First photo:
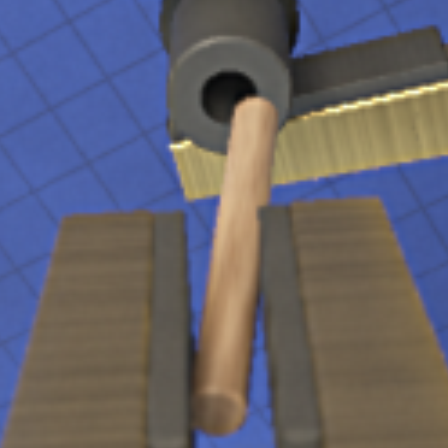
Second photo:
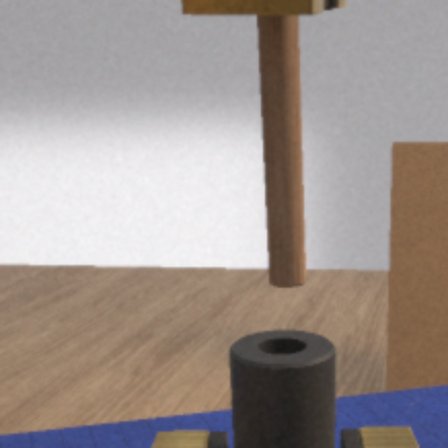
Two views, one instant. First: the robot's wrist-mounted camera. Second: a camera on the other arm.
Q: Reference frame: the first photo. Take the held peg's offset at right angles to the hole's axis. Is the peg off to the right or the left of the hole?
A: It's off to the right.

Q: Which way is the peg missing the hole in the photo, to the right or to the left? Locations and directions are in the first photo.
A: It's missing it to the right.

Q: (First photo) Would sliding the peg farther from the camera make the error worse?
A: No

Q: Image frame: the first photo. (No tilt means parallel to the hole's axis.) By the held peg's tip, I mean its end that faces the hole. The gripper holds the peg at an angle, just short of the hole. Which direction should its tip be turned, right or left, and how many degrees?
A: Left, 4 degrees

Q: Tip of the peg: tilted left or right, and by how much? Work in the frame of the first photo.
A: Right by 4°

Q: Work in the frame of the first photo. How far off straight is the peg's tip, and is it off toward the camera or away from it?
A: 2°, toward the camera

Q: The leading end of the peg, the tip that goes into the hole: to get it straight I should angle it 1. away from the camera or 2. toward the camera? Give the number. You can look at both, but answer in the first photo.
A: 1
